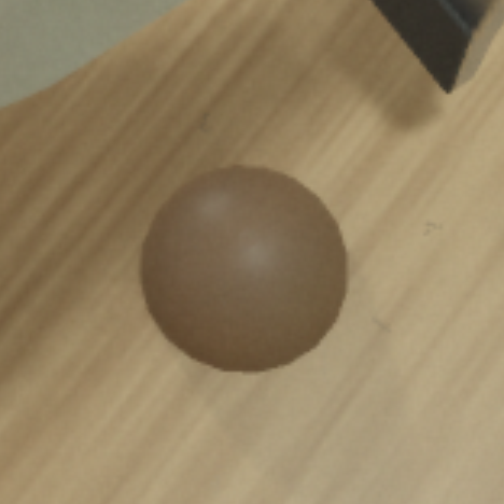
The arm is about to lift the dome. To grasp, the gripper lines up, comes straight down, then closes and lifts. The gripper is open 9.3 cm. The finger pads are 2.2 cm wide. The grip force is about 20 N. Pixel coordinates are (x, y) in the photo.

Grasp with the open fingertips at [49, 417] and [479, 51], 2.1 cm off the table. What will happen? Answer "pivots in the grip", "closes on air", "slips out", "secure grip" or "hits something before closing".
closes on air
